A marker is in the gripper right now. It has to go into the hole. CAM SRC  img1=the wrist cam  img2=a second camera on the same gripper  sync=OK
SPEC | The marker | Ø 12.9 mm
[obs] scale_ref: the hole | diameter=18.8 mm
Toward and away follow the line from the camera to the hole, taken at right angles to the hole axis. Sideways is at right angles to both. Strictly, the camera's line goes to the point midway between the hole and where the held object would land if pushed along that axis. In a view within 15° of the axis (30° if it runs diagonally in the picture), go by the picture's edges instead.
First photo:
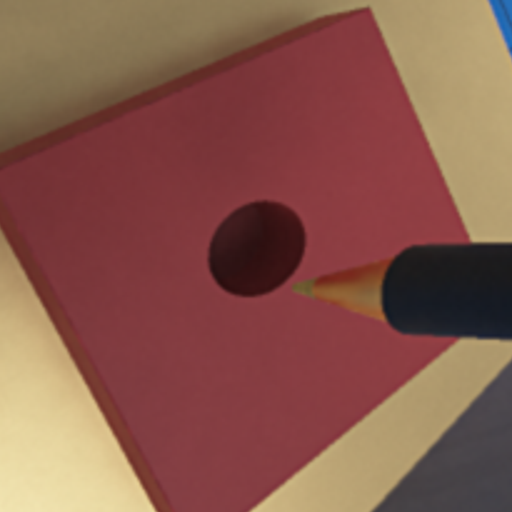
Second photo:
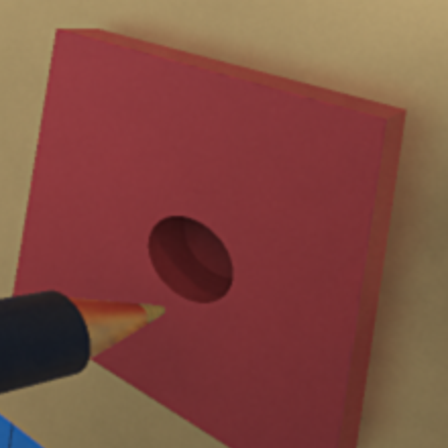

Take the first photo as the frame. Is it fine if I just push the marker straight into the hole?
Not yet. Swing the marker's rear end 9.1° down in the image and 8.4° toward the camera, pivoting on its leading end. Shift the marker 4.5 mm up in the image and 4.0 mm away from the camera. Then guide it straight in.
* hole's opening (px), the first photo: (258, 248)
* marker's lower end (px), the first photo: (295, 287)
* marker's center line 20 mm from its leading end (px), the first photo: (370, 288)
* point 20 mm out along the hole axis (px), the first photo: (298, 259)
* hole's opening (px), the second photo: (188, 258)
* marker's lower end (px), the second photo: (162, 309)
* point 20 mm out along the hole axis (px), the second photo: (156, 278)
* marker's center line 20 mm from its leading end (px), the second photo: (98, 323)
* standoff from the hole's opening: 32.8 mm
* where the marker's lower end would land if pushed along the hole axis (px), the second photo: (216, 272)
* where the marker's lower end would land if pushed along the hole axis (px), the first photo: (228, 265)

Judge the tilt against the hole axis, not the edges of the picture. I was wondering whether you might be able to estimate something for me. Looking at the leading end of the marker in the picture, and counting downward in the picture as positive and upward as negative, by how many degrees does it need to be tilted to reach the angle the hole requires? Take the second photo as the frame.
-3.7°

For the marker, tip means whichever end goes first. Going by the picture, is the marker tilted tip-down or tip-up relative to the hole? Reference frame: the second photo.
tip-down
